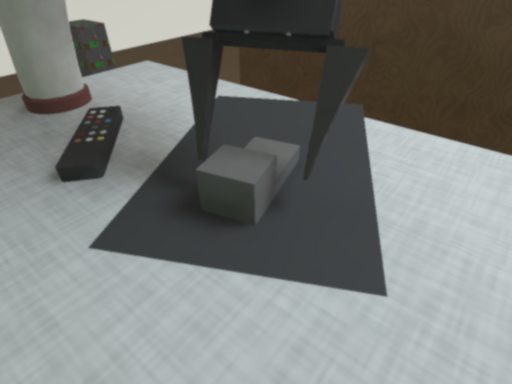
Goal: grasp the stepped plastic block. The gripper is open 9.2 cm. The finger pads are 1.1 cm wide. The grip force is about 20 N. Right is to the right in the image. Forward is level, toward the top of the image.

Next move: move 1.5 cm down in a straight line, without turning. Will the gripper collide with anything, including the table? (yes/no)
no
